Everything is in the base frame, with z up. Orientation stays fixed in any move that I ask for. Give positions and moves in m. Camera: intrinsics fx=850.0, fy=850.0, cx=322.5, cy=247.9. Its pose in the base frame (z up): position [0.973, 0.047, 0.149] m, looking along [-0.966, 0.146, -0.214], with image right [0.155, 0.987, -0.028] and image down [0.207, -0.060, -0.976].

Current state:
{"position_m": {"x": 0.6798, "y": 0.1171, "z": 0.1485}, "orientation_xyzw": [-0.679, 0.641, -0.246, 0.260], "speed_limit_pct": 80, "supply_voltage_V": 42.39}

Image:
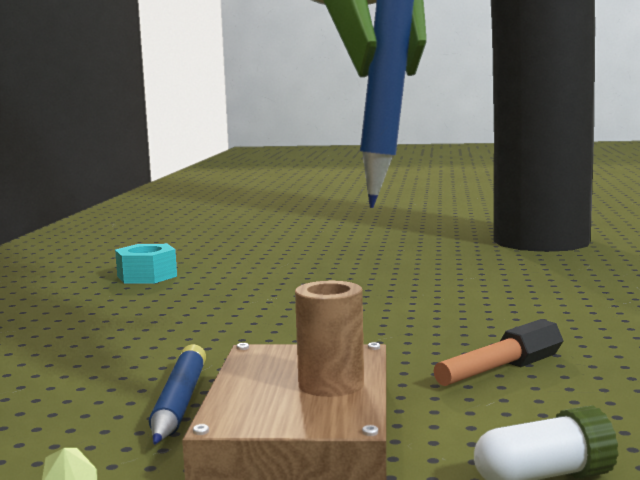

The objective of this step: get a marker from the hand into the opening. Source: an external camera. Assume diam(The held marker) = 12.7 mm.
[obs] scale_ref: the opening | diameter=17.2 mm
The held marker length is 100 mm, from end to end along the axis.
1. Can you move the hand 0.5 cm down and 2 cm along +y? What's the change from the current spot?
{"x": 0.0000, "y": 0.0200, "z": -0.0050}
